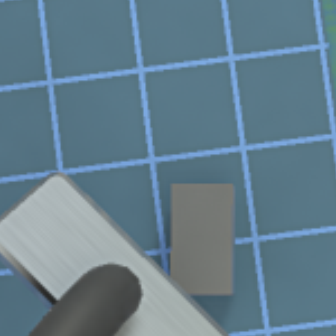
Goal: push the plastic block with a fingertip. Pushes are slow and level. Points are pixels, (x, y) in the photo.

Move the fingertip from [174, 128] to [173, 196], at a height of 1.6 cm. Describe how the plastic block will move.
It slides, and turns counterclockwise by about 15° (seen from above).
